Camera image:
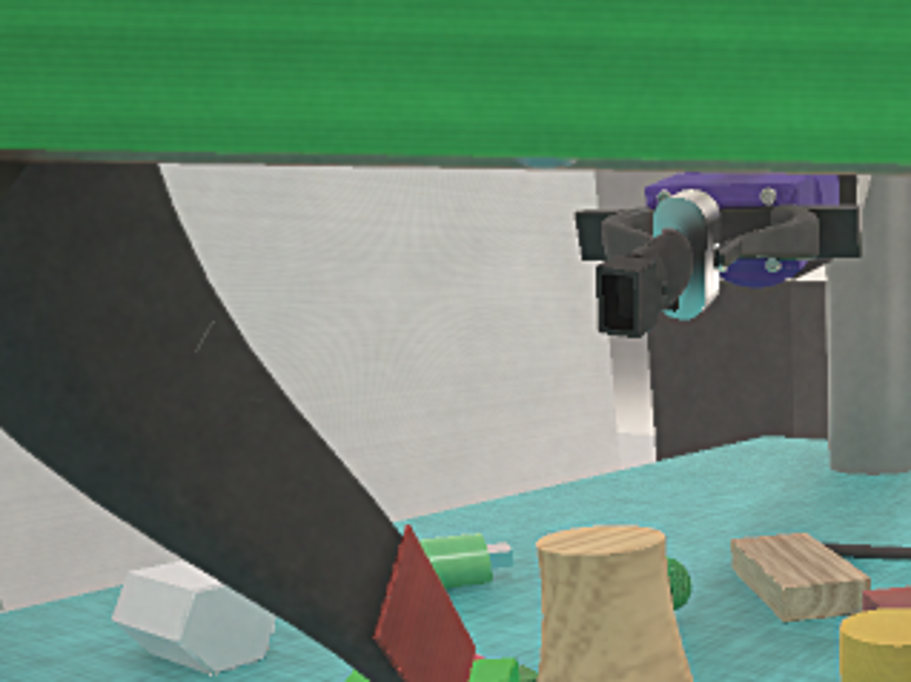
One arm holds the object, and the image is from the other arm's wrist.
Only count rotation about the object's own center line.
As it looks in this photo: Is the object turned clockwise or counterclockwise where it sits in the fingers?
clockwise
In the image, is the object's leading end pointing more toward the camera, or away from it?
toward
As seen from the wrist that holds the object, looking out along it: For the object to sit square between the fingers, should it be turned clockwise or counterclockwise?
clockwise
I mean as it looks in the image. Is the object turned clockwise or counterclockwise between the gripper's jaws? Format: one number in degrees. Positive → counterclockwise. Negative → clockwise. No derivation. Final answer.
-7.5
